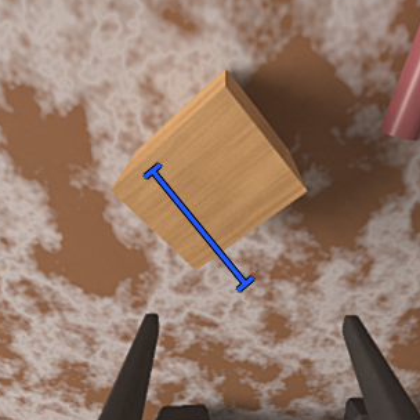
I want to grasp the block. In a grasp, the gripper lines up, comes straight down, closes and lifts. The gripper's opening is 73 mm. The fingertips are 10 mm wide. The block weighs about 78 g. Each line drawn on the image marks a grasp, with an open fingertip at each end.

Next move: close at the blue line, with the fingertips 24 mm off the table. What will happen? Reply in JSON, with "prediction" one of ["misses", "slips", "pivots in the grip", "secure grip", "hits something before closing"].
{"prediction": "hits something before closing"}
